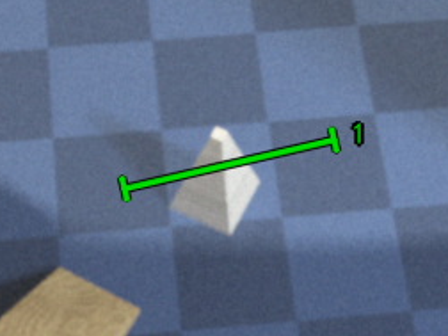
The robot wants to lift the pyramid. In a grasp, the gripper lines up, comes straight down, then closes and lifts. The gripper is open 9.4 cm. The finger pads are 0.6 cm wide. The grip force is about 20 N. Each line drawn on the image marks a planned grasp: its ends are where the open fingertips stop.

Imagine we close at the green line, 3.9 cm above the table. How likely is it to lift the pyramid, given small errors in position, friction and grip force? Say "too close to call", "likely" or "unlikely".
unlikely
